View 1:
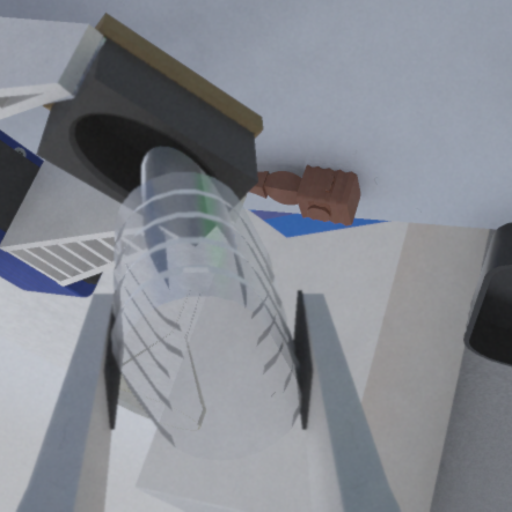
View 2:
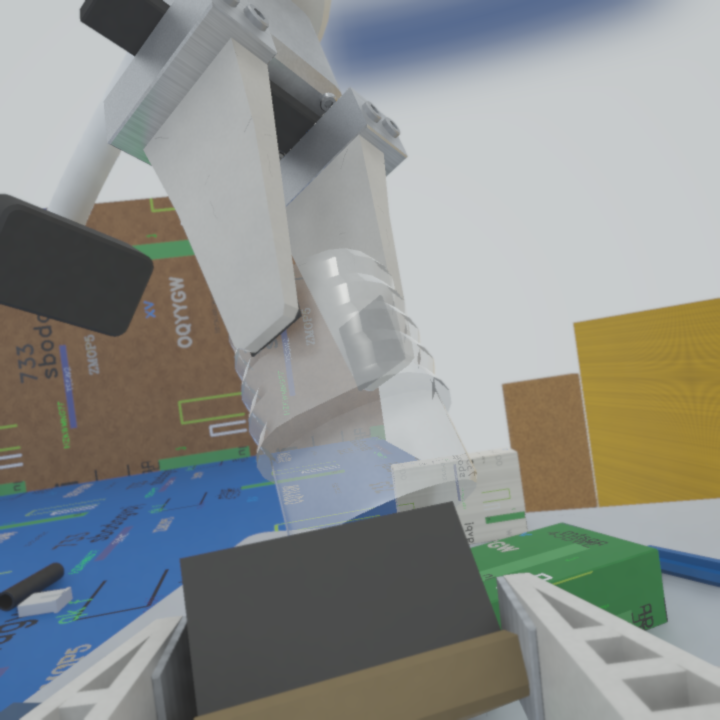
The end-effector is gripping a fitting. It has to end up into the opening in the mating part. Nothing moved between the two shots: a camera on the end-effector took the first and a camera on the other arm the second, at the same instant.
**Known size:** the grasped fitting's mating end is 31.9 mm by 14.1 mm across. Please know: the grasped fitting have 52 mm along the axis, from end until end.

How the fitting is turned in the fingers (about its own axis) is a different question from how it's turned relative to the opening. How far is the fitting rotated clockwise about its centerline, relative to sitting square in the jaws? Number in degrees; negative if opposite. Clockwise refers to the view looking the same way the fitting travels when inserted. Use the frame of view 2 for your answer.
-25
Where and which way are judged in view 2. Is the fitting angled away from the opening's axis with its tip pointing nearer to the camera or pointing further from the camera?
nearer
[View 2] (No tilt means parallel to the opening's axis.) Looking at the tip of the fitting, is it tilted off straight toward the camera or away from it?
Toward
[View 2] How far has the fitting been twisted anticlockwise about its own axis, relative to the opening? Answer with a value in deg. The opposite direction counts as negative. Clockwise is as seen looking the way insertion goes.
-28
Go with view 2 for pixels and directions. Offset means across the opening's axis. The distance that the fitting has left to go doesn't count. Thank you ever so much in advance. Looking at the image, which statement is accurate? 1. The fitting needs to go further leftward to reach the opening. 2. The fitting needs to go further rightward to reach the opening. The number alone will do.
1
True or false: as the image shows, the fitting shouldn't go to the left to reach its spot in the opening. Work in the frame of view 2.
False
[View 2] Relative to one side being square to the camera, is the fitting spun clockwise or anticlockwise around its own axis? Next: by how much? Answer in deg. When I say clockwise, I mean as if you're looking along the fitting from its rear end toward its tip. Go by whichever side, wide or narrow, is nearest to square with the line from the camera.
9° clockwise
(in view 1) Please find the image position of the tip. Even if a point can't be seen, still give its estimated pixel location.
(189, 207)
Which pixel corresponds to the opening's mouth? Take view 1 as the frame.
(148, 168)
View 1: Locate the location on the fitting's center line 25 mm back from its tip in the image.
(198, 277)
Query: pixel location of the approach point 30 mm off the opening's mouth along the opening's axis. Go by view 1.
(137, 267)
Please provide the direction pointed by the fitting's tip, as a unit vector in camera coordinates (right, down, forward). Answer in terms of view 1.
[-0.09, -0.47, 0.88]
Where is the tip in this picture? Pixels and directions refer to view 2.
(387, 523)
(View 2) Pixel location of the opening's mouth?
(316, 553)
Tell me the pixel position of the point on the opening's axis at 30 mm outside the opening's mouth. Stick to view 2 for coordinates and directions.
(277, 388)
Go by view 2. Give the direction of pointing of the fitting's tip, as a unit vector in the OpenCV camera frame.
[0.29, 0.71, -0.64]
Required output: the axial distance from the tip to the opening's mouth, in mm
1.5
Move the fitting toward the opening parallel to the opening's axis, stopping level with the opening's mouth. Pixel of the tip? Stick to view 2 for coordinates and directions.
(390, 532)
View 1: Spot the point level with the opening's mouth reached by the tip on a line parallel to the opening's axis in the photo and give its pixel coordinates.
(189, 203)
